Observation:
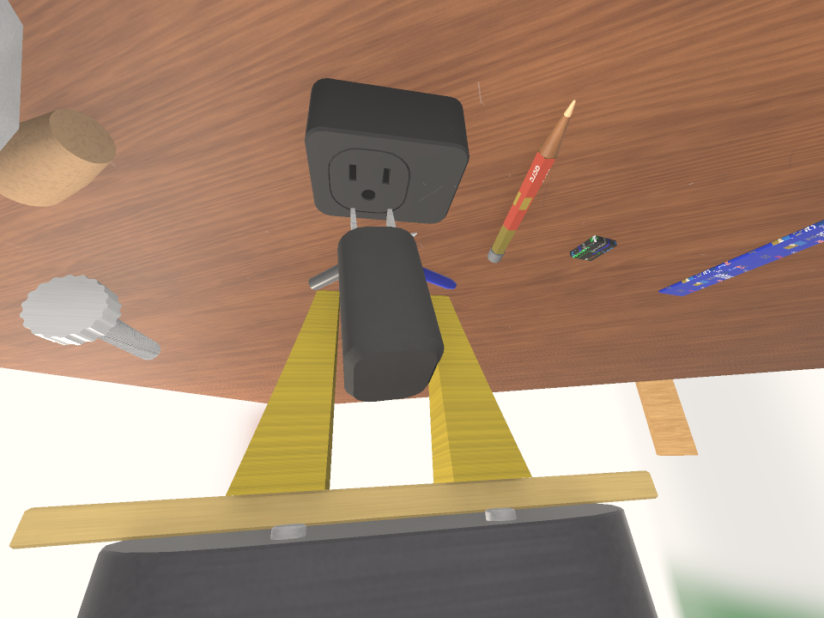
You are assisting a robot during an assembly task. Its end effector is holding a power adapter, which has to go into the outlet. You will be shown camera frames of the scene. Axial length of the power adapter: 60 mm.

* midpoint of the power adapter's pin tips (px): [370, 227]
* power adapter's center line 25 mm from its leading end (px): [377, 277]
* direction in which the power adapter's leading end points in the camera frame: [-0.17, -0.79, 0.59]
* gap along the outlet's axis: 21.5 mm
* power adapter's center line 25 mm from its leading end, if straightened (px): [368, 289]
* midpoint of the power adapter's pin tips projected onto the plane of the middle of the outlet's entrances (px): [371, 181]

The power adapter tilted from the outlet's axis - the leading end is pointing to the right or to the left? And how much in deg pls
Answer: 6° left

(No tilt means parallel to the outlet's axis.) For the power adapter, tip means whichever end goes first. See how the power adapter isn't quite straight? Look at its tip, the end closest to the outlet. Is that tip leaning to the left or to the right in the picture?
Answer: Left

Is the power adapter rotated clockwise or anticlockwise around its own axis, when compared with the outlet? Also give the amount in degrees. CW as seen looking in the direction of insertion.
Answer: 0°

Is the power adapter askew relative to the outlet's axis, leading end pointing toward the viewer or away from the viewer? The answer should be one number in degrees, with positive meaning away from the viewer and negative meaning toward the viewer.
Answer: 15

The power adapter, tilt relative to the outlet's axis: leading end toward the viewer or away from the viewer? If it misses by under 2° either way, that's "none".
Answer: away

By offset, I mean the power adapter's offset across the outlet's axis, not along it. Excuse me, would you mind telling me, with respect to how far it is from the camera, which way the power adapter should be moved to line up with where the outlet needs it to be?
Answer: Farther from the camera
